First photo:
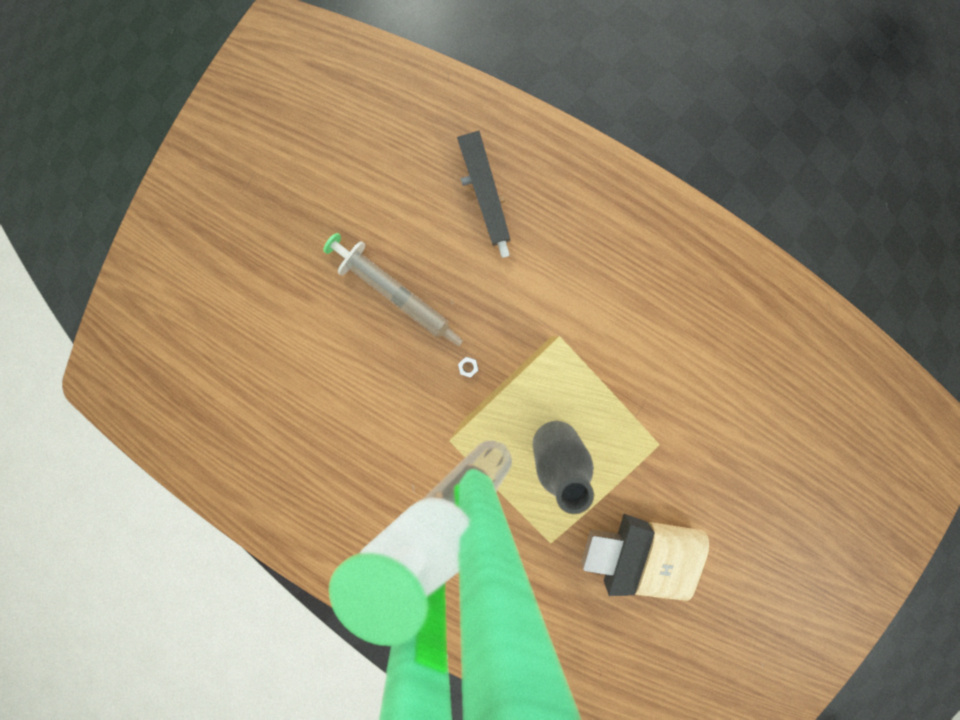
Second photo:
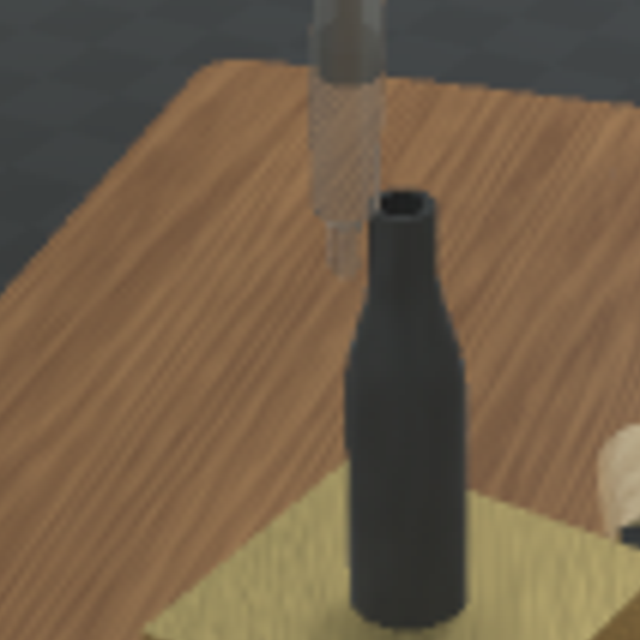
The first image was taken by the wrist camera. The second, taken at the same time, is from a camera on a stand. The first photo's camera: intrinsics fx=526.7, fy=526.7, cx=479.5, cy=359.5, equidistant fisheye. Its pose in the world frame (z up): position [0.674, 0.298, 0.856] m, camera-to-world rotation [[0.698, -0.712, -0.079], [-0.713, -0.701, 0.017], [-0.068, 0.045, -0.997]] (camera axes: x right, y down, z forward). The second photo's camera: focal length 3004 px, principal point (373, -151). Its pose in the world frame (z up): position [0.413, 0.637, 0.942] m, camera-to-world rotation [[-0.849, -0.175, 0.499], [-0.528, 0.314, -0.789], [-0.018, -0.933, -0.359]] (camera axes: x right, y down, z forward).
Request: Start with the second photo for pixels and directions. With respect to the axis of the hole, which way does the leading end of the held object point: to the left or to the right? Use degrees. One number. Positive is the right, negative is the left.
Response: -2

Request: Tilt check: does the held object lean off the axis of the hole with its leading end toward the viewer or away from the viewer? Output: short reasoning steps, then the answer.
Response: If it were straight, the held object would be seen about 61° from end-on
It's seen about 53° from end-on
Its back end leans 61 - 53 = 8° toward the viewer, so its leading end points away from the viewer
So: away

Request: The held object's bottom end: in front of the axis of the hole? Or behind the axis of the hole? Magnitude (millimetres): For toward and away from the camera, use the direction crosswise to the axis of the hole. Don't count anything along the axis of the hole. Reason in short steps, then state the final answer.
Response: The second photo: leading end at (344, 270), hole at (402, 203)
The first photo: leading end at (500, 449), hole at (575, 496)
Let g be the gap along the axis, d the offset away from the second photo's camera, and s the offset to the right in the second photo
s ≈ -9.9 mm
In the second photo it looks -10.7 mm out along the axis: 0.88 g + 0.47 d + 0.01 s = -10.7
In the first photo it looks -16.1 mm across the axis (right is positive): 0.84 d - 0.54 s = -16.1
Solving: g = 1.6 mm, d = -25.5 mm
So: 25.5 mm in front
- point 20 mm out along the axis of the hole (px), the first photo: (583, 518)
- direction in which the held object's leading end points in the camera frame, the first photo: [0.21, -0.05, 0.98]
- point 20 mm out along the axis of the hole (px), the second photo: (400, 98)
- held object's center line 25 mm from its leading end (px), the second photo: (346, 143)
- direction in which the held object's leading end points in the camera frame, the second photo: [-0.02, 0.88, 0.48]
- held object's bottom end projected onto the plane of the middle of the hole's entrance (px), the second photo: (344, 278)
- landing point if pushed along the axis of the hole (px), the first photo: (500, 448)

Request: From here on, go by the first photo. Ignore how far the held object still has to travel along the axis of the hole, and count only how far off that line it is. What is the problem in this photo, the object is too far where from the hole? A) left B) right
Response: A

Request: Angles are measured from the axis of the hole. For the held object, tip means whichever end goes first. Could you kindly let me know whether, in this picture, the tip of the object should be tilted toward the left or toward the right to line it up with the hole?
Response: The tip should be tilted toward the left.

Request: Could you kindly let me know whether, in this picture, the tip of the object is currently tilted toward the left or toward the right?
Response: The tip is tilted toward the right.
